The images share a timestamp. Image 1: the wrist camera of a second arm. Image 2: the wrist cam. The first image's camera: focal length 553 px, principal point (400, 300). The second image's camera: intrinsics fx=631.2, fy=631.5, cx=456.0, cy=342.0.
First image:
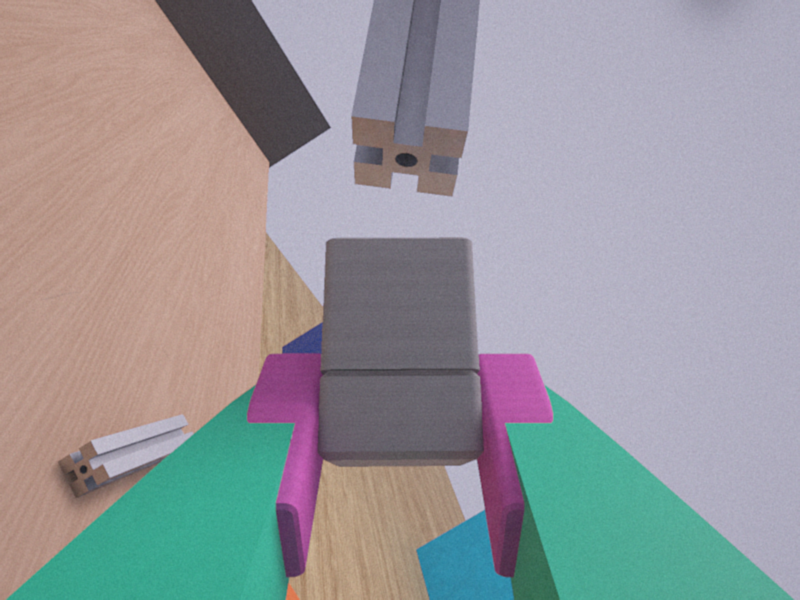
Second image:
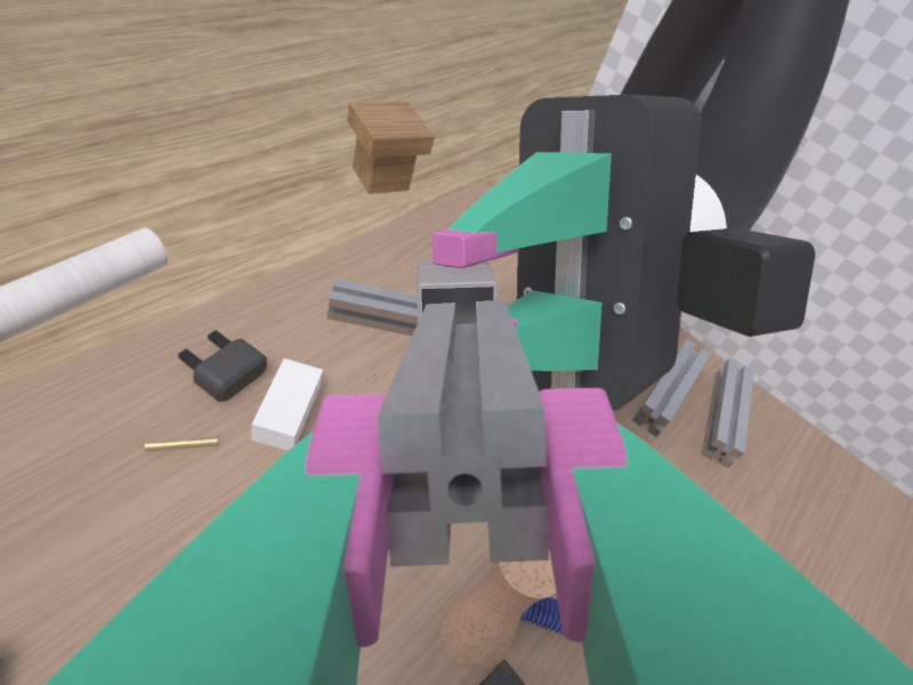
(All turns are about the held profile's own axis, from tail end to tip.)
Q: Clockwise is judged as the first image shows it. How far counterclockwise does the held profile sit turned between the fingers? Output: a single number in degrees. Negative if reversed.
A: -2
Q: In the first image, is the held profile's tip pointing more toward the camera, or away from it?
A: toward
